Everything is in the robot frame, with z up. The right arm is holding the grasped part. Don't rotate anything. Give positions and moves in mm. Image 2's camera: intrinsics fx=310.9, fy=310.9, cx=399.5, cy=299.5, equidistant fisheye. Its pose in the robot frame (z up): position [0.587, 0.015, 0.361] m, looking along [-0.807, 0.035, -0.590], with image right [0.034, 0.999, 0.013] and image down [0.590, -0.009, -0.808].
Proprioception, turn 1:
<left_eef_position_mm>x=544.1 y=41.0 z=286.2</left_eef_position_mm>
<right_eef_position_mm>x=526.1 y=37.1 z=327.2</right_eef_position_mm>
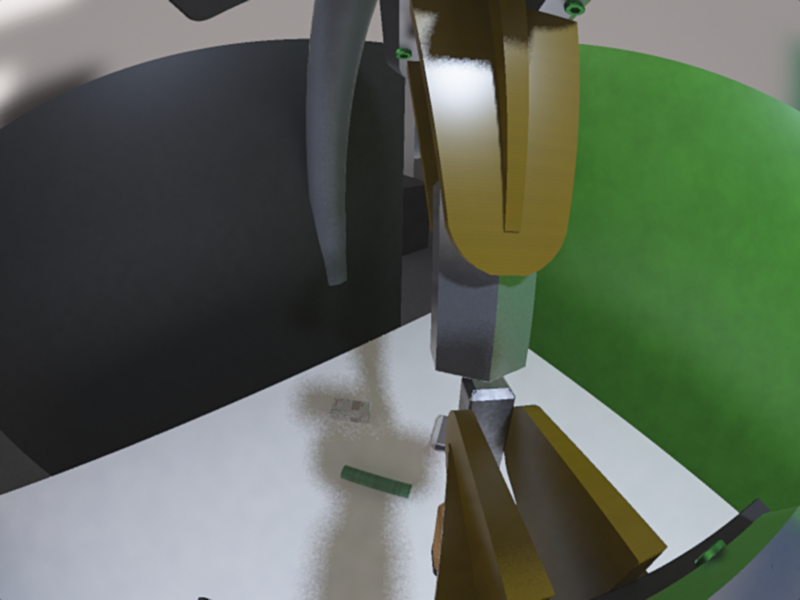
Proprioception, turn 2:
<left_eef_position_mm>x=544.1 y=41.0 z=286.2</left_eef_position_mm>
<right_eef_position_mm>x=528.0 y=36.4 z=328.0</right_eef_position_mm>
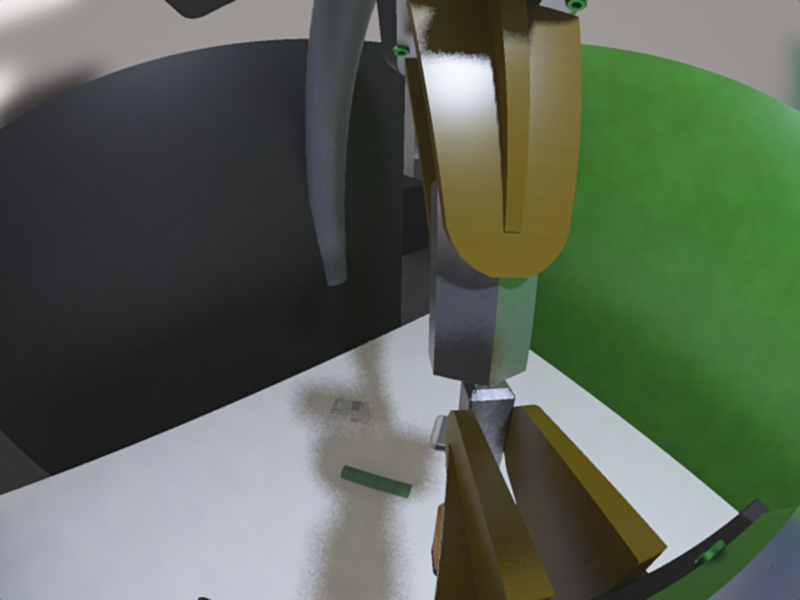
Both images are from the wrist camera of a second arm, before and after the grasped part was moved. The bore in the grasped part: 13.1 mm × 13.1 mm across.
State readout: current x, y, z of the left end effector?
x=544.1 y=41.0 z=286.2
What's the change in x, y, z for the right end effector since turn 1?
x=1.9 y=-0.7 z=0.8
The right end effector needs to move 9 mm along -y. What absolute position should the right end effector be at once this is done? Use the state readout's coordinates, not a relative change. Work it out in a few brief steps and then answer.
Now at x=528.0 y=36.4 z=328.0
Move by x=0.0 y=-9.0 z=0.0
x: 528.0 + 0.0 = 528.0
y: 36.4 - 9.0 = 27.4
z: 328.0 + 0.0 = 328.0
So: x=528.0 y=27.4 z=328.0
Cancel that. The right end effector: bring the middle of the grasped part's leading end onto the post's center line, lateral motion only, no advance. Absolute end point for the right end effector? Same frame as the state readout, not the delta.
x=524.7 y=41.9 z=326.7
